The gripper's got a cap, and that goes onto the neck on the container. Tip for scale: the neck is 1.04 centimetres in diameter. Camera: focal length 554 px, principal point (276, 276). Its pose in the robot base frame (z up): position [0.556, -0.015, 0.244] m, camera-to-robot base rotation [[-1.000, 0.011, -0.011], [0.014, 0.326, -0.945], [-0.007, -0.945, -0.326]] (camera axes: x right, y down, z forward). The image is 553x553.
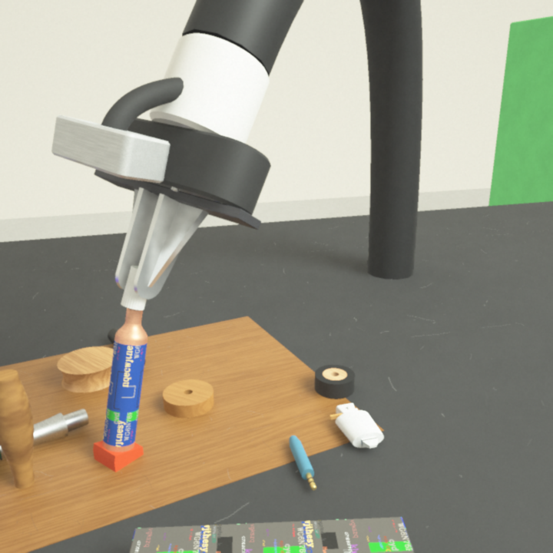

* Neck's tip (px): (134, 308)
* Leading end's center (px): (132, 306)
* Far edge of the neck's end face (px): (135, 307)
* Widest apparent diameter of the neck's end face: 16 px
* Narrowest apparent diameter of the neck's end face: 3 px
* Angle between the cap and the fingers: 8 degrees
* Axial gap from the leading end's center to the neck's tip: 2.6 mm
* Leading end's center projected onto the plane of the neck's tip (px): (131, 310)
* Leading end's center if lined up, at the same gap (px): (135, 304)
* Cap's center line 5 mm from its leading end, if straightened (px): (133, 299)
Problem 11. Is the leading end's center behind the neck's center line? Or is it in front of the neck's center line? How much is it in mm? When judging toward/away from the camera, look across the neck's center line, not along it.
Can't tell exactly from this view: probably between 13.0 mm in front and 1.0 mm behind. A closer look or another angle would help.
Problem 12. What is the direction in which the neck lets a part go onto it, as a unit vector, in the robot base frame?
[0.16, 0.20, -0.97]
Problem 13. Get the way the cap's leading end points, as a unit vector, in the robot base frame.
[0.29, 0.22, -0.93]
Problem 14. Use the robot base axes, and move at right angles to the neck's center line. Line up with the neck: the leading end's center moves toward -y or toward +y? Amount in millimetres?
Unclear from this view: somewhere between 11.0 mm -y and 0.0 mm. A closer look or another angle would help.
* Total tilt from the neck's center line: 8 degrees
